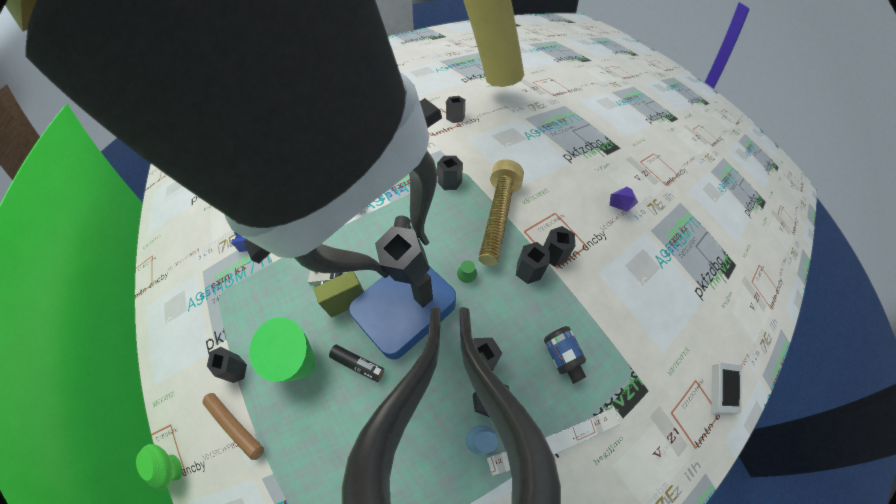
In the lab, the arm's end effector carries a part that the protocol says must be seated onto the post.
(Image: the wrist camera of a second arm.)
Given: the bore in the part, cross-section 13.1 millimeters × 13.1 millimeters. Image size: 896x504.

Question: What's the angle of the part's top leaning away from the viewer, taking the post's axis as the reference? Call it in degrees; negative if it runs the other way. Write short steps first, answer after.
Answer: Bottom at (409, 265)
30 mm back along its center line: (398, 248)
If it were straight, that would be at (404, 241)
The difference has a component of 5.4 px toward the viewer
At about 1.36 px/mm, that's 5.4 / 1.36 = 4.0 mm
Its top leans asin(4.0 / 30) = 8° that way, so its bottom points away from the viewer
Final answer: -8

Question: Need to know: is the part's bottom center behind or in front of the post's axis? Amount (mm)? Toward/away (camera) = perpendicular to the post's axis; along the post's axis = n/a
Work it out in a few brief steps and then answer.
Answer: Bottom at (409, 265), post at (419, 276)
Gap along the axis ≈ 23.3 mm
Pushed straight on, it lands at (412, 280)
Its miss has a component of 2.0 px toward the viewer
Scale that way ≈ 1.17 px/mm
Offset = 2.0 / 1.17 = 1.7 mm
Final answer: 1.7 mm in front

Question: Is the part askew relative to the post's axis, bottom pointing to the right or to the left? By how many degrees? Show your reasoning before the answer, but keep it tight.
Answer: Bottom at (409, 265)
30 mm back along its center line: (398, 248)
If it were straight, that would be at (404, 241)
The difference has a component of 7.2 px to the left
At about 1.63 px/mm, that's 7.2 / 1.63 = 4.4 mm
Its top leans asin(4.4 / 30) = 8° that way, so its bottom points to the right
Final answer: 8 deg right

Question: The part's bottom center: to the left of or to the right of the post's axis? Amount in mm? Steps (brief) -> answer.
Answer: Bottom at (409, 265), post at (419, 276)
Gap along the axis ≈ 23.3 mm
Pushed straight on, it lands at (412, 280)
Its miss has a component of 7.5 px to the left
Scale that way ≈ 1.31 px/mm
Offset = 7.5 / 1.31 = 5.7 mm
Final answer: 5.7 mm left

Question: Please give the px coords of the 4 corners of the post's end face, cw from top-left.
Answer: (408, 276), (420, 266), (431, 277), (419, 287)

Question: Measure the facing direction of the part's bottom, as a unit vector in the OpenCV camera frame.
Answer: [0.11, 0.38, 0.92]

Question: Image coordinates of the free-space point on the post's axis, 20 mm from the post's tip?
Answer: (417, 264)

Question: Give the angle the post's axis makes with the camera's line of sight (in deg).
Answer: 27

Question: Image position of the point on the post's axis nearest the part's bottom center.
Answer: (417, 261)
